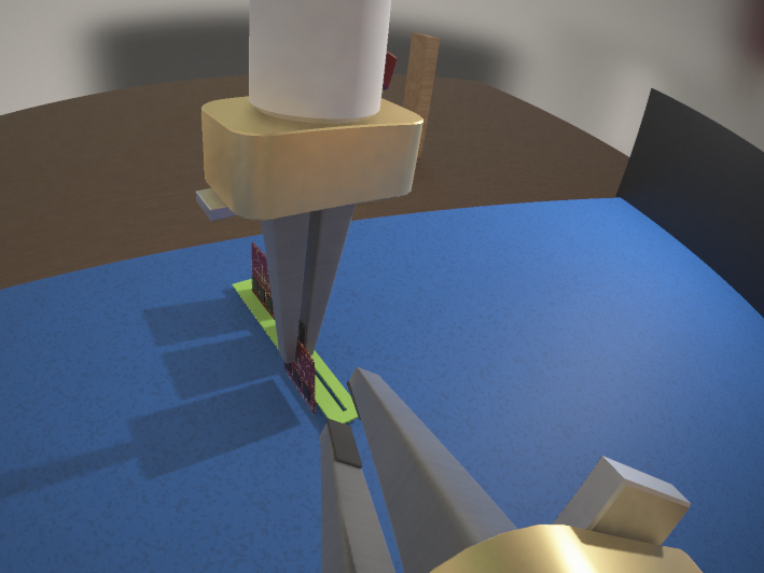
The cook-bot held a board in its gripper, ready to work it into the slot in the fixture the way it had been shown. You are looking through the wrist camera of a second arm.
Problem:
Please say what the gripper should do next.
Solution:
Tilt the board's back end 5 degrees right and 4 degrees away from the camera, pivoting on its lower end. Move the board 19.6 mm right and 7.0 mm away from the camera. Then push it straight in.
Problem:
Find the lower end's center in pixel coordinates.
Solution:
[299, 391]
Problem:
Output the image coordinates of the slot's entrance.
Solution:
[327, 387]
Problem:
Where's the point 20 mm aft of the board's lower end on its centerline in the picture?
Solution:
[298, 373]
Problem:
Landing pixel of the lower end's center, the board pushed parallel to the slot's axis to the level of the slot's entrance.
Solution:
[299, 391]
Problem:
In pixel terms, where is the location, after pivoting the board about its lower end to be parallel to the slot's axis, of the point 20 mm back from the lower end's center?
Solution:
[301, 372]
